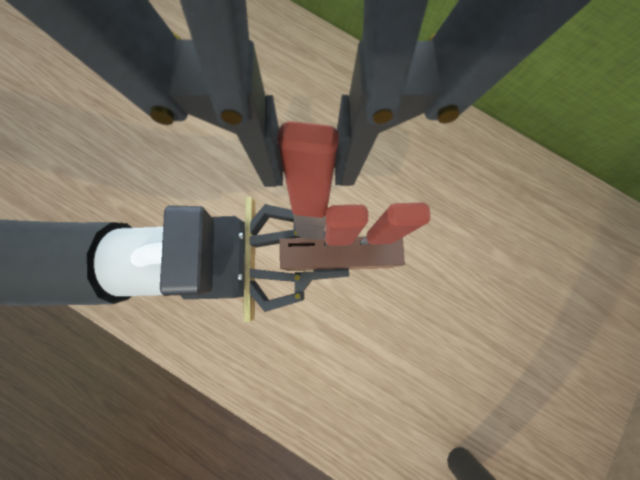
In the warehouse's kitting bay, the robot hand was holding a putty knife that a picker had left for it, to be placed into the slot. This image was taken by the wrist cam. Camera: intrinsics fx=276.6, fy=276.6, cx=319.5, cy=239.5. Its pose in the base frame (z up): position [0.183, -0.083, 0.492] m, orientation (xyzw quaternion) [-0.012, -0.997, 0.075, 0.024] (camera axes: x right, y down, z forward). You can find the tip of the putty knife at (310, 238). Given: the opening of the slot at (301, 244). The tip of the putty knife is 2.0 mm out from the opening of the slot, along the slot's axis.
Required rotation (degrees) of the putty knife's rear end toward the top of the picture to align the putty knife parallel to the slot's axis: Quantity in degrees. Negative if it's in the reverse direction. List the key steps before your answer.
Tip at (310, 238)
50 mm back along its center line: (309, 218)
If it were straight, that would be at (306, 225)
The difference has a component of 7.5 px toward the top of the picture
At about 1.64 px/mm, that's 7.5 / 1.64 = 4.6 mm
Its rear end leans asin(4.6 / 50) = 5° that way, so its tip points toward the bottom of the picture
So: -5
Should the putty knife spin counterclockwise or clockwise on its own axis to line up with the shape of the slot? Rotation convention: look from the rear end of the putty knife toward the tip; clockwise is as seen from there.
Counterclockwise
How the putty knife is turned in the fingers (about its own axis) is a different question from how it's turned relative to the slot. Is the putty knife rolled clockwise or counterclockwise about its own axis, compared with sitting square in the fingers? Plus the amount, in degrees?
8° clockwise
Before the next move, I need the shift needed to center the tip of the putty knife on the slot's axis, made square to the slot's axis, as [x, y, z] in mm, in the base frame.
[7.1, 4.3, -0.4]
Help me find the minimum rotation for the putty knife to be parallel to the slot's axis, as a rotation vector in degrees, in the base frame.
[-5, 3, 0]
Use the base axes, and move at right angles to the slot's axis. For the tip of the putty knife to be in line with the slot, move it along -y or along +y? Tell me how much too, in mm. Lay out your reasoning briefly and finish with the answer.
Move right ≈ -7.0 mm, along [-1.00, 0.03, 0.06]
Move toward the bottom of the picture ≈ 4.5 mm, along [0.03, 1.00, 0.00]
y: -7.0 × 0.03 + 4.5 × 1.0 = 4.3 mm
So: 4.3 mm +y
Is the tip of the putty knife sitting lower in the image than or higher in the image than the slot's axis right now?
Higher
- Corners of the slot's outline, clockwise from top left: (288, 243), (314, 242), (314, 246), (288, 246)
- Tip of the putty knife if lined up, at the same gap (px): (301, 244)
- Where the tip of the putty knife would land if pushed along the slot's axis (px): (310, 238)
